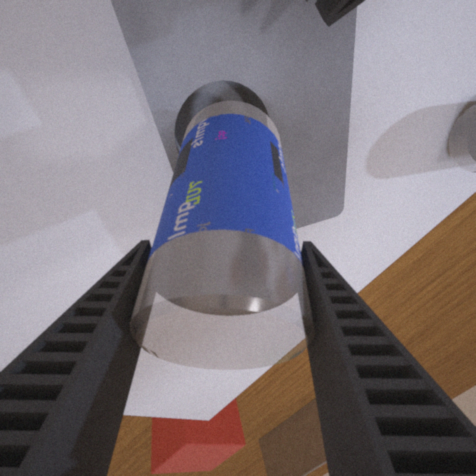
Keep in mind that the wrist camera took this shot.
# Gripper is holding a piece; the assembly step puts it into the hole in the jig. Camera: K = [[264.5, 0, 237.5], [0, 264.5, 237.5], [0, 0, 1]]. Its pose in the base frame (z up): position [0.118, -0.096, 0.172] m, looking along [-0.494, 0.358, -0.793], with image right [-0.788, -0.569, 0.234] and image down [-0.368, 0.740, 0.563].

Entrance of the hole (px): (224, 137)
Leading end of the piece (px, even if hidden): (232, 148)
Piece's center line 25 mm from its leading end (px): (230, 178)
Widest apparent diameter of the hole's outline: 102 px
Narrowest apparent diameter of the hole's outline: 96 px
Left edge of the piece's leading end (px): (188, 146)
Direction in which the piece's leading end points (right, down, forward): [0.01, -0.75, 0.66]
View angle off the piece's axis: 30 deg
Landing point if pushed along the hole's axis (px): (228, 144)
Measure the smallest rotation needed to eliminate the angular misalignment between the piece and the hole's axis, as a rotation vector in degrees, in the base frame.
[19, -3, 0]
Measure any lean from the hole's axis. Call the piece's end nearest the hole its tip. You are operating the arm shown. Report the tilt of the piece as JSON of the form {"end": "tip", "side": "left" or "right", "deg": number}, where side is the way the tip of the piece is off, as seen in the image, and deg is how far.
{"end": "tip", "side": "right", "deg": 14}
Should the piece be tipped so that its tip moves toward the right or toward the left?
Its tip should move toward the left.
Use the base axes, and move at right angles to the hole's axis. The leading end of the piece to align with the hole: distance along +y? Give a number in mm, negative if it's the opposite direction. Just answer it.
-1.8
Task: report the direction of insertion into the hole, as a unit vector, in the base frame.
[0.00, 0.00, -1.00]
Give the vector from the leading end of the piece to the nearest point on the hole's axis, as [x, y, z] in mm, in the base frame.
[4.0, -1.8, 0.0]
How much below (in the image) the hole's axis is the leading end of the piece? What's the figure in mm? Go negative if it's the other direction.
3.8
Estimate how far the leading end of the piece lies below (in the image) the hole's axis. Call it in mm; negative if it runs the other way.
3.8
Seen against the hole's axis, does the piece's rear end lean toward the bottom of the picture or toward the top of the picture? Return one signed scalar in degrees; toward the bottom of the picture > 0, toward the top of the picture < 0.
13
